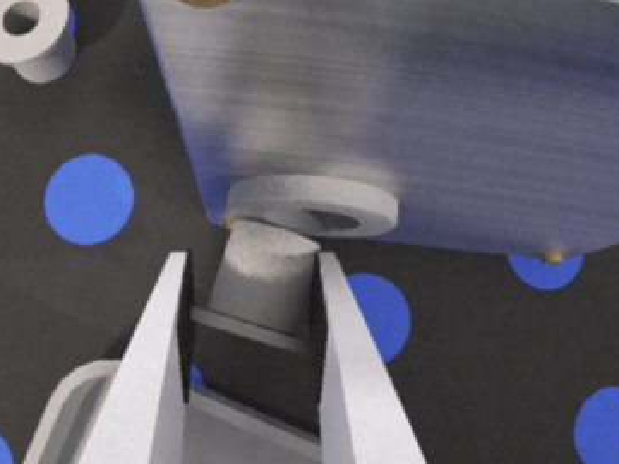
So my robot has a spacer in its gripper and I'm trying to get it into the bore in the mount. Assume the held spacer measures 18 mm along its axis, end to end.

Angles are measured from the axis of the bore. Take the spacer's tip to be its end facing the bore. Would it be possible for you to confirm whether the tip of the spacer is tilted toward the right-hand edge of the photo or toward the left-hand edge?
It is tilted toward the right-hand edge.
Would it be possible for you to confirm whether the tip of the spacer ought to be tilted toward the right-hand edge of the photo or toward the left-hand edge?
It ought to be tilted toward the left-hand edge.
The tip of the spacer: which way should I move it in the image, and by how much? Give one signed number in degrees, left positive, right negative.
11.8°
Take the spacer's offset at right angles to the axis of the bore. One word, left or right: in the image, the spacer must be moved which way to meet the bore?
right
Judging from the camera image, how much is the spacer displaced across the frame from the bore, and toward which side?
5.3 mm toward the left
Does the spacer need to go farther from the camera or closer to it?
Closer to the camera, by 6.4 mm.
